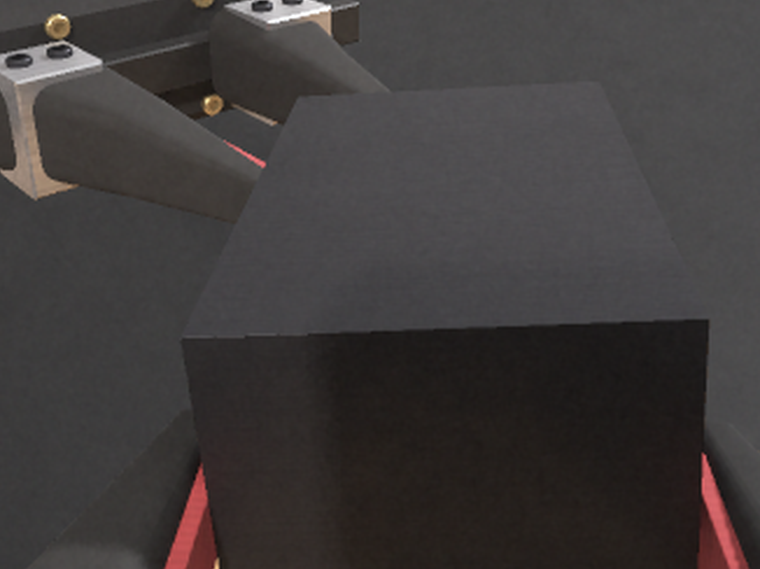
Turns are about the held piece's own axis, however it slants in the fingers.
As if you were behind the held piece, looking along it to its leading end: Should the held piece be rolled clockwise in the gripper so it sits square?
yes

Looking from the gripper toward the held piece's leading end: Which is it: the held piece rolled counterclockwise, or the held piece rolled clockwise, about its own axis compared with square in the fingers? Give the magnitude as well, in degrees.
4.3° counterclockwise

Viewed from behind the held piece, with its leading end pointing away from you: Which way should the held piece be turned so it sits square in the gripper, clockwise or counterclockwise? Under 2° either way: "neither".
clockwise

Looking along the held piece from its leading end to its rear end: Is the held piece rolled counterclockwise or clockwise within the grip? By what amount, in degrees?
4.3° clockwise
